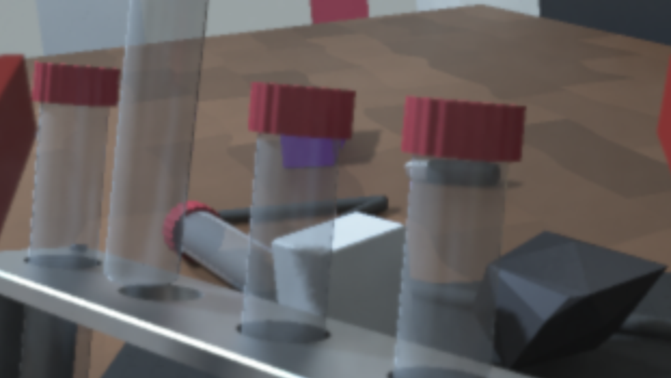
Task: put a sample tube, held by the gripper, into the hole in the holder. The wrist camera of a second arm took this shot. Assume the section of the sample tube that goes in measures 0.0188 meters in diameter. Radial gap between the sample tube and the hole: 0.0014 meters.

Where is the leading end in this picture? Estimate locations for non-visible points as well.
(141, 276)
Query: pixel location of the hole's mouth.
(161, 292)
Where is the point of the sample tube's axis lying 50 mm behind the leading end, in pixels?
(161, 82)
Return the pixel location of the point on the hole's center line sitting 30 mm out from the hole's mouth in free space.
(170, 174)
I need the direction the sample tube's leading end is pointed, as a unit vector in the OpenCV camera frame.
[-0.13, 0.98, 0.17]
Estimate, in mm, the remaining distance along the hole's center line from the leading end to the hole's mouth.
4 mm
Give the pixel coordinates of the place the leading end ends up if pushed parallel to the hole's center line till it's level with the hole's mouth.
(140, 290)
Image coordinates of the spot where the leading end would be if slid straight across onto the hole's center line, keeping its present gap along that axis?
(162, 278)
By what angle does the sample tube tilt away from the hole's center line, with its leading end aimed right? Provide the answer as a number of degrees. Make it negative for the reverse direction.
-1
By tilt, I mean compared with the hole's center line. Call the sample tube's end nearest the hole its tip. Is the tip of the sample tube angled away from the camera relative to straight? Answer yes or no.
yes
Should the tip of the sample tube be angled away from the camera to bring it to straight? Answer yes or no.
no
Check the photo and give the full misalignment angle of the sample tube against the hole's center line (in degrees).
8°
